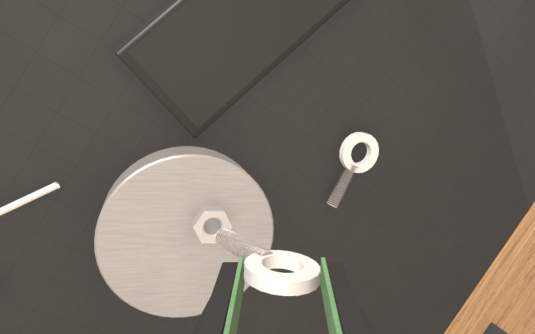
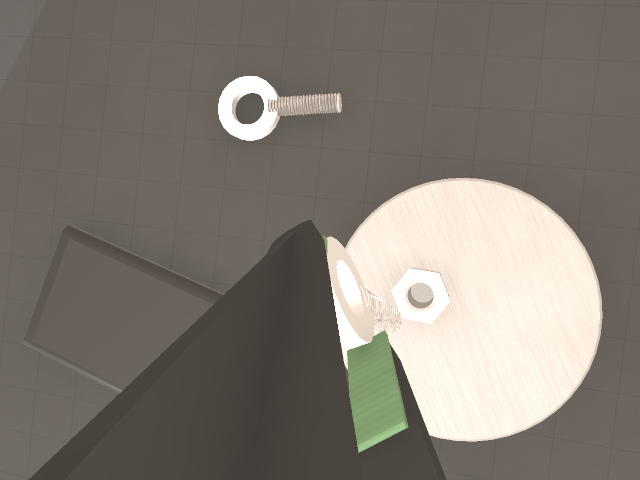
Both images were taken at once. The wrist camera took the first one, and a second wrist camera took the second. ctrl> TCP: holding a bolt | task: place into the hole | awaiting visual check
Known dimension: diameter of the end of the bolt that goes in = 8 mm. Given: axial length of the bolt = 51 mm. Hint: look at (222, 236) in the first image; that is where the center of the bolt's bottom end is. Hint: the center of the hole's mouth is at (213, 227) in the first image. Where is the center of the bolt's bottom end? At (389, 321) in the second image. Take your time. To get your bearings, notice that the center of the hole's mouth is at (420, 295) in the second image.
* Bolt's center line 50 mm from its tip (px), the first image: (307, 285)
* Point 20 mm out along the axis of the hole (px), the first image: (220, 244)
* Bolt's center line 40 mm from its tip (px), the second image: (337, 290)
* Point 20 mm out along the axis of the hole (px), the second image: (417, 302)
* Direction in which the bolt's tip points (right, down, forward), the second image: [0.40, 0.30, 0.86]
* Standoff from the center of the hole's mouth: 31 mm
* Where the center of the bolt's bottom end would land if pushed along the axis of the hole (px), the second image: (397, 309)
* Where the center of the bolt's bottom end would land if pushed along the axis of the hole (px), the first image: (211, 210)
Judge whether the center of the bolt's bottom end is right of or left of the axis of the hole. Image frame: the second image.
Left
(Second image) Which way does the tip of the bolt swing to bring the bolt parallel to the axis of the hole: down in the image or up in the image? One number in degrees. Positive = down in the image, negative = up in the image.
-17.4
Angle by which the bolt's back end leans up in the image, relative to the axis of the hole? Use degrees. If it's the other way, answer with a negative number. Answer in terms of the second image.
17.4
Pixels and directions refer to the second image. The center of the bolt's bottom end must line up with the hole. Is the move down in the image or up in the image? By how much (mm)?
Up, 5 mm
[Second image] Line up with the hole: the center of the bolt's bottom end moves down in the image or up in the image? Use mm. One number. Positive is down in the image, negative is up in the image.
-5
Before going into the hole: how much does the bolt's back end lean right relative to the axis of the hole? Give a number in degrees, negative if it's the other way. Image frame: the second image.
-11.9
